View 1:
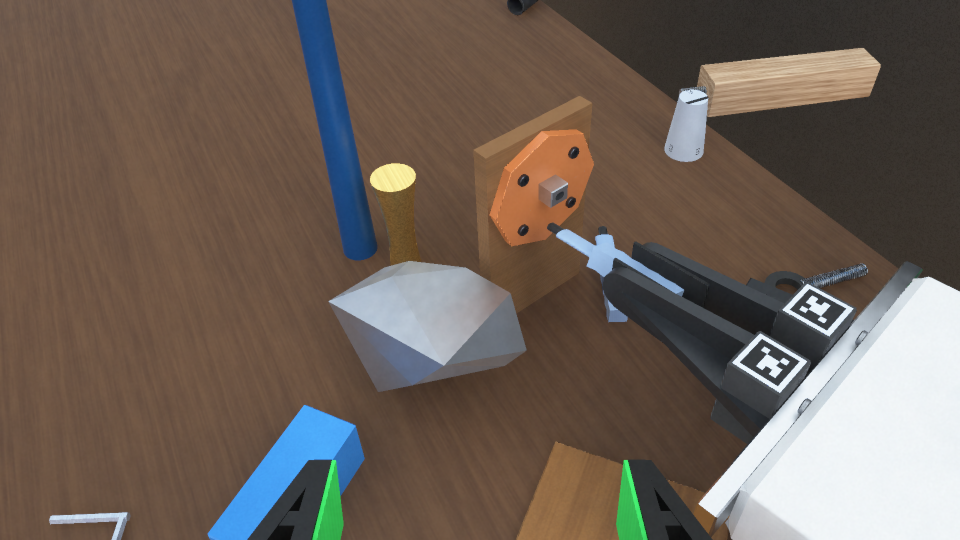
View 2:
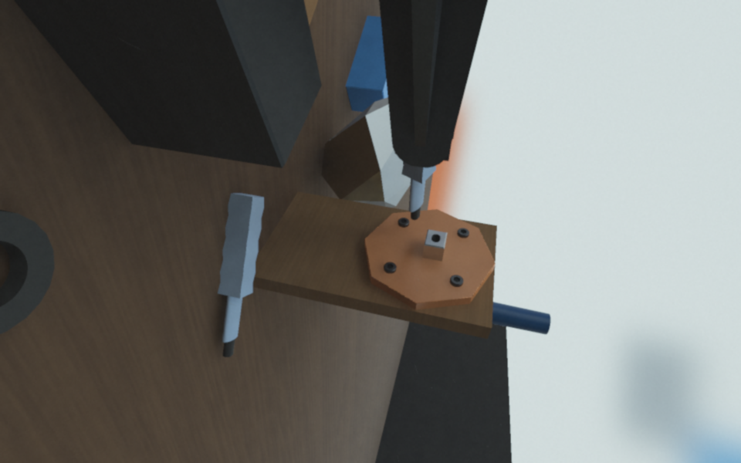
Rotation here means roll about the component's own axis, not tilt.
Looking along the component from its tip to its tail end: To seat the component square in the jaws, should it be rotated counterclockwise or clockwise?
Clockwise

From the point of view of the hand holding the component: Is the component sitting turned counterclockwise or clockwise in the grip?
Clockwise

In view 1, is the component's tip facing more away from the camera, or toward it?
Away
